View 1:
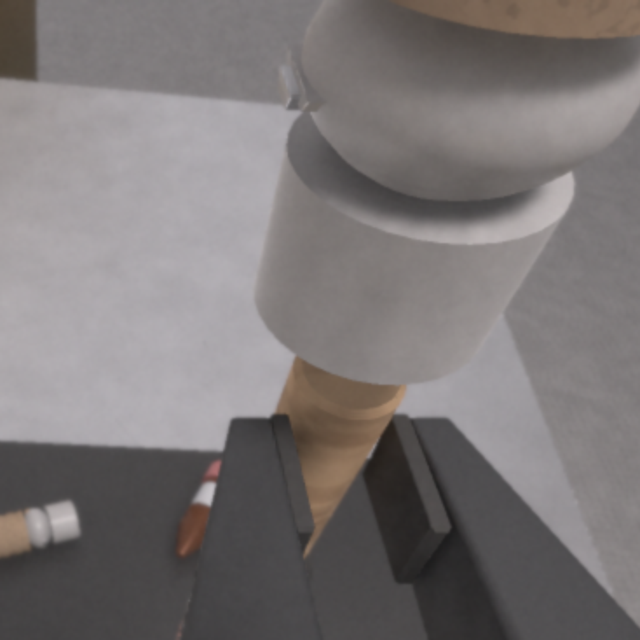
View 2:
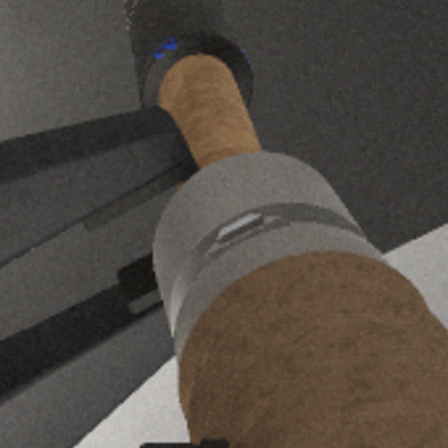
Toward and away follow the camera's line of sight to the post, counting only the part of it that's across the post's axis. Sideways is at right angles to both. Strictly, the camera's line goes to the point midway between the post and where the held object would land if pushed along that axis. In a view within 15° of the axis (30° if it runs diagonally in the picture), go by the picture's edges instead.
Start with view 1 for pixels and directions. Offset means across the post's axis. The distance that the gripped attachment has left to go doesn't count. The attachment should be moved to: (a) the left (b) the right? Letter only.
b
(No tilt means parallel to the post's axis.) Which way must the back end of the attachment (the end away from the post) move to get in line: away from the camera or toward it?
Toward it
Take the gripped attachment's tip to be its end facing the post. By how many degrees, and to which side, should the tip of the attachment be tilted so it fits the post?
2° to the left
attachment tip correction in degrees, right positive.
-2
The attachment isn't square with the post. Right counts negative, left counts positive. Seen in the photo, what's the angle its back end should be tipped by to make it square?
-2°
